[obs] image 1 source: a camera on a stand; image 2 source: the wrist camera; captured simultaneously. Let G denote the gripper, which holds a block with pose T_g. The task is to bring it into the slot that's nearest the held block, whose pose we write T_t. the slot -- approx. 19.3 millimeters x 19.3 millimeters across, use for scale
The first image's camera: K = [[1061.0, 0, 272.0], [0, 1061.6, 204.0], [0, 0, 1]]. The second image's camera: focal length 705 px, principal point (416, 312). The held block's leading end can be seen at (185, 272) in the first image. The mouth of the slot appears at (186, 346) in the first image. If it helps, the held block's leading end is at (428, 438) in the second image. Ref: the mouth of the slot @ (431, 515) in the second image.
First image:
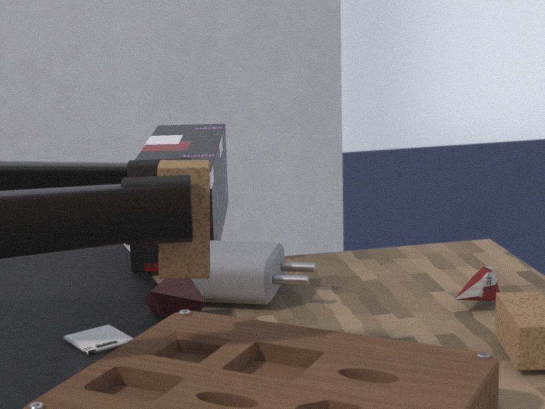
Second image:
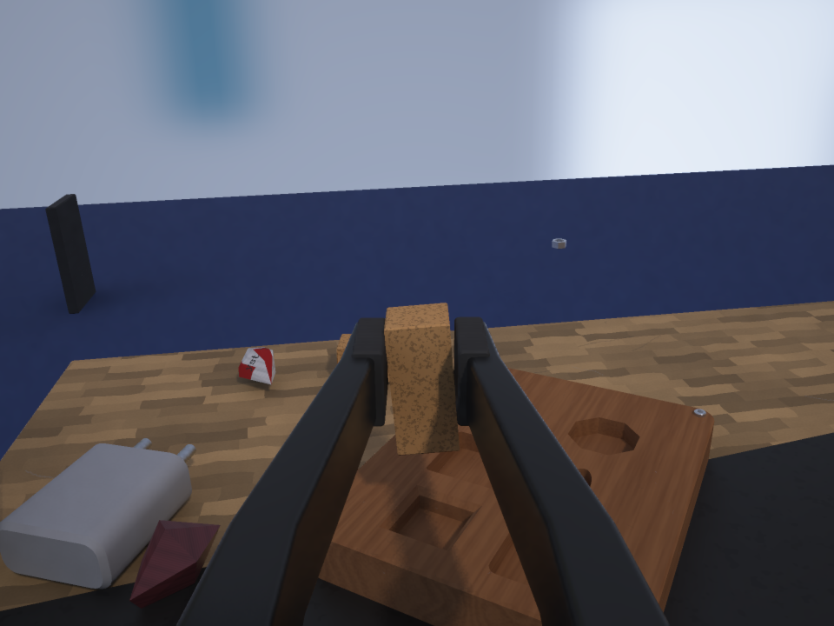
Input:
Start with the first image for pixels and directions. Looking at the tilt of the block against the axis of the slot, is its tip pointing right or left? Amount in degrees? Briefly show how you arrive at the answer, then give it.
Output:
Tip at (185, 272)
30 mm back along its center line: (184, 187)
If it were straight, that would be at (180, 188)
The difference has a component of 3.5 px right
At about 2.94 px/mm, that's 3.5 / 2.94 = 1.2 mm
Its top leans asin(1.2 / 30) = 2° that way, so its tip points left
Final answer: Left, 2°
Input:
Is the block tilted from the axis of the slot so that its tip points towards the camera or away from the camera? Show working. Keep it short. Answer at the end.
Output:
If it were straight, the block would be seen about 73° from end-on
It's seen about 76° from end-on
Its top leans 76 - 73 = 3° away from the camera, so its tip points towards the camera
Final answer: Towards
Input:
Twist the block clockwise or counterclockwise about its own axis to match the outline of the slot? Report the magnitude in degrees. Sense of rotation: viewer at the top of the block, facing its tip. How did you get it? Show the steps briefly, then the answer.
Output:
Across its tip, its midline runs from (161, 273) to (208, 272)
Matched to the slot, that would run from (164, 270) to (205, 275)
So it's rolled about 29° counterclockwise
Final answer: Clockwise, 29°
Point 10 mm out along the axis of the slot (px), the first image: (185, 319)
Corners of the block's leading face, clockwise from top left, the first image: (162, 267), (208, 267), (208, 278), (160, 278)
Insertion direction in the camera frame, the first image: [0.03, 0.97, 0.24]
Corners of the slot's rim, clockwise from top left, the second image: (419, 489), (473, 507), (445, 544), (388, 524)
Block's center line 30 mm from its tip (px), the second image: (419, 343)
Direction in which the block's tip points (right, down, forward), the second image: [0.09, 0.94, 0.34]
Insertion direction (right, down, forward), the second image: [0.02, 0.93, 0.38]
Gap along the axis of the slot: 27.0 mm
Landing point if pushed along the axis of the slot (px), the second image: (430, 514)
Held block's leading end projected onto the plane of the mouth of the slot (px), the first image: (188, 345)
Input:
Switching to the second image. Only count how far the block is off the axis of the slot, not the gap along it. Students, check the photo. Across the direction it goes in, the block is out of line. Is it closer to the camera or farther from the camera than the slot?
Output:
Farther
